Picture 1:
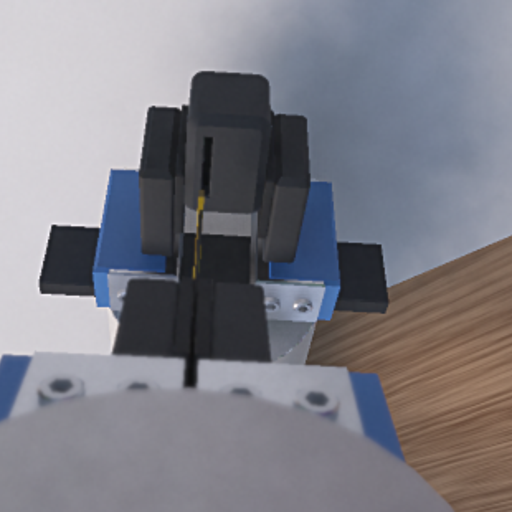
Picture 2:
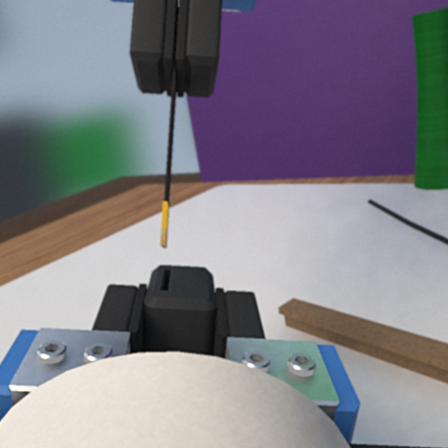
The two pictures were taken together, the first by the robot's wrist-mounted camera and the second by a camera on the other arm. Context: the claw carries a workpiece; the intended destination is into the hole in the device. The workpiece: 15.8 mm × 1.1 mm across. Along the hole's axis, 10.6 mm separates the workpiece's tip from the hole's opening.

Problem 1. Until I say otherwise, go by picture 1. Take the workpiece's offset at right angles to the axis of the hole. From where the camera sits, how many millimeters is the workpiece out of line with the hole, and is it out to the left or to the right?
0.8 mm, to the left

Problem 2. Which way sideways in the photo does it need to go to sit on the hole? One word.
right

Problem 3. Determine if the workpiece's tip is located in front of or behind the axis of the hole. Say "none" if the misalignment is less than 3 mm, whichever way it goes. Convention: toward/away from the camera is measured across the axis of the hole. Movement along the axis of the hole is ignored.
Behind

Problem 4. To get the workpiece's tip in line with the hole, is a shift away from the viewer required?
No

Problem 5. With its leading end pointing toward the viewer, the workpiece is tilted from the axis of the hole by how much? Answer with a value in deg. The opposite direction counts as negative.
-19

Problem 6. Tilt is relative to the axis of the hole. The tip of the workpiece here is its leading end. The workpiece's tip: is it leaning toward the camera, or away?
away

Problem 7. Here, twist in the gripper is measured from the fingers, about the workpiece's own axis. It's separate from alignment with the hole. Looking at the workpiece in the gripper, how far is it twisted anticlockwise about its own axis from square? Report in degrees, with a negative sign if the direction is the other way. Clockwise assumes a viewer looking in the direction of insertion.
0

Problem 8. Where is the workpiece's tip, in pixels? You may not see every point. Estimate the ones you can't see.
(199, 224)

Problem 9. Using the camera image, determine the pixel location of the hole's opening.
(207, 168)

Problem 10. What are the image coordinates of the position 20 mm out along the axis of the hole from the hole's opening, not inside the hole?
(203, 234)

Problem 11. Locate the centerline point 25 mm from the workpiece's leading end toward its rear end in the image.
(196, 283)

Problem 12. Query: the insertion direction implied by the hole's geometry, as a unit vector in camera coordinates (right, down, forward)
[0.02, -0.64, 0.77]

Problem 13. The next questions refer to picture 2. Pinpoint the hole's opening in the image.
(166, 278)

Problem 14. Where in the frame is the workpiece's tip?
(163, 246)

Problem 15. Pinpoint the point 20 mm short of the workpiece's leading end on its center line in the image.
(169, 166)

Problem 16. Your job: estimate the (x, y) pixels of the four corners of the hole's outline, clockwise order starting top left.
(165, 268), (171, 268), (168, 290), (161, 289)

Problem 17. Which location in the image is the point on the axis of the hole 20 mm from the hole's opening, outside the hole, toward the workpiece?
(170, 203)

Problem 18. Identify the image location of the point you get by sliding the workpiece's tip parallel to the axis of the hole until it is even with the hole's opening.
(161, 287)

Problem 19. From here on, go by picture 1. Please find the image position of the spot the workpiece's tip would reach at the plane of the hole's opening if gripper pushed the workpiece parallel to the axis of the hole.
(201, 191)
